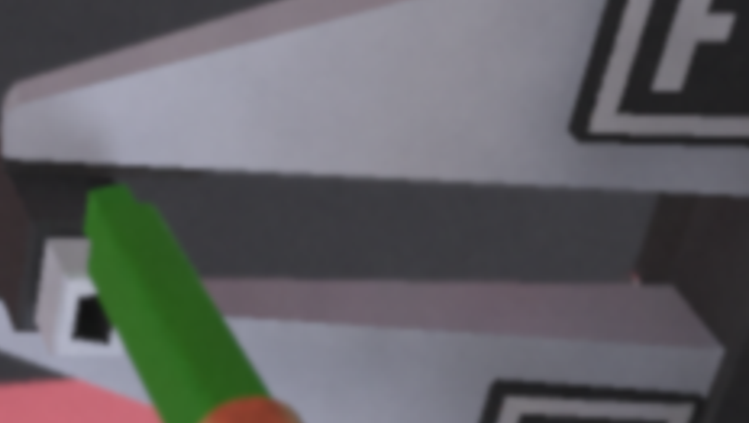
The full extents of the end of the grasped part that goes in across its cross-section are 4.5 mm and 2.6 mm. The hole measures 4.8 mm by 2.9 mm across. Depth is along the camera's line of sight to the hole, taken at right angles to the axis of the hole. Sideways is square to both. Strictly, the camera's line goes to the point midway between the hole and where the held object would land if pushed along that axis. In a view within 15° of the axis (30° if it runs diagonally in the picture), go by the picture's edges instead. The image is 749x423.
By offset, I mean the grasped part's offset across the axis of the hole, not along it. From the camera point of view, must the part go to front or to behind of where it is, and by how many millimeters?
To behind, 8.7 mm
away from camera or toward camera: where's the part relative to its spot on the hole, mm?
toward camera, 8.7 mm
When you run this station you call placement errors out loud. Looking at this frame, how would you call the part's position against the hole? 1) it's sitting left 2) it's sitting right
2
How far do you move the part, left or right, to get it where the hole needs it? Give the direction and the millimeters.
4.3 mm left
